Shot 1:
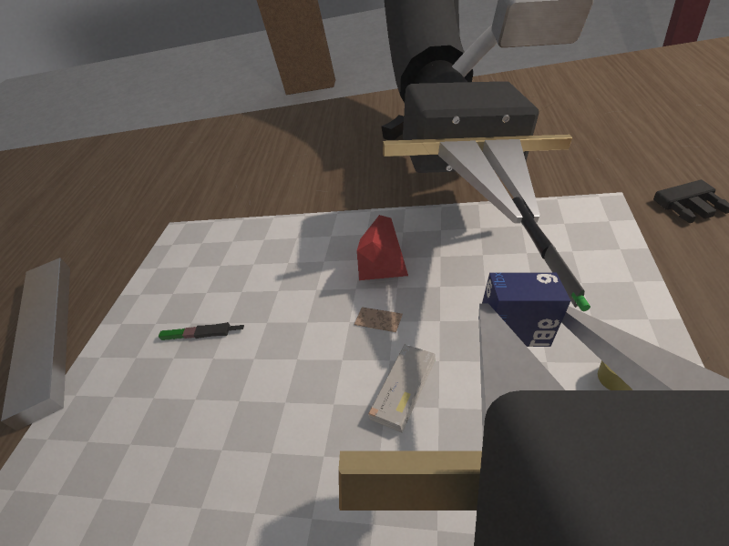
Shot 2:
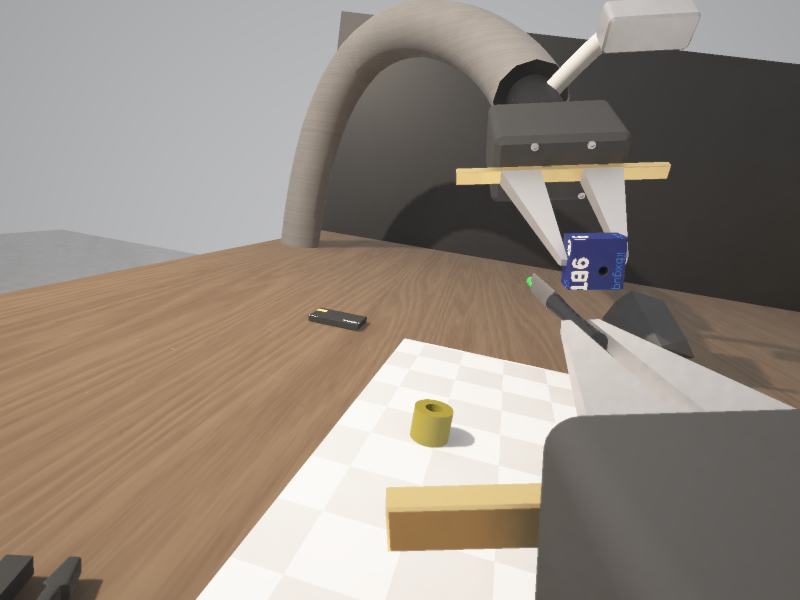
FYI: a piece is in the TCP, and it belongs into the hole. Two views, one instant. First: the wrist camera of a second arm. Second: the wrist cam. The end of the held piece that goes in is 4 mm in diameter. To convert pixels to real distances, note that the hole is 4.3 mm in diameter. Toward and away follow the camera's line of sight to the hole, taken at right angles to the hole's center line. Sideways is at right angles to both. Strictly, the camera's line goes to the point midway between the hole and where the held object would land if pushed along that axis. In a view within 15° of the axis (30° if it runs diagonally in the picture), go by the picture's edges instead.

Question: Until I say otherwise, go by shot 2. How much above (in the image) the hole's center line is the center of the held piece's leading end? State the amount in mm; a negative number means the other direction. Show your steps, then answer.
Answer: Tip at (530, 280), hole at (603, 271)
Gap along the axis ≈ 0.3 mm
Pushed straight in, it lands at (530, 280)
Its miss has a component of 11.1 px toward the bottom of the picture
Scale that way ≈ 2.03 px/mm
Offset = 11.1 / 2.03 = 5.5 mm
Final answer: -5.5
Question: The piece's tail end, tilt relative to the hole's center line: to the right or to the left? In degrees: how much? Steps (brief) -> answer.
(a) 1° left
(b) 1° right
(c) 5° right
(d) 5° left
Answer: Tip at (530, 280)
50 mm back along its center line: (564, 312)
If it were straight, that would be at (552, 312)
The difference has a component of 11.7 px to the right
At about 2.65 px/mm, that's 11.7 / 2.65 = 4.4 mm
Its tail end leans asin(4.4 / 50) = 5° that way, so its tip points to the left
Final answer: c
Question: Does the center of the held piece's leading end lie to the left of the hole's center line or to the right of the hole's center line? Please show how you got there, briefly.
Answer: Tip at (530, 280), hole at (603, 271)
Gap along the axis ≈ 0.3 mm
Pushed straight in, it lands at (530, 280)
Its miss has a component of 71.8 px to the left
Scale that way ≈ 2.13 px/mm
Offset = 71.8 / 2.13 = 33.7 mm
Final answer: left
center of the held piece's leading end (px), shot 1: (585, 308)
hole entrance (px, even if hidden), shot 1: (506, 301)
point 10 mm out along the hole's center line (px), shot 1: (500, 284)
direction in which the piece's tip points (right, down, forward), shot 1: [0.09, 0.65, -0.76]
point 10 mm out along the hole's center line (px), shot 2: (610, 276)
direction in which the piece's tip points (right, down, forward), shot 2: [0.00, -0.29, 0.96]
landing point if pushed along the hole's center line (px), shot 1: (585, 308)
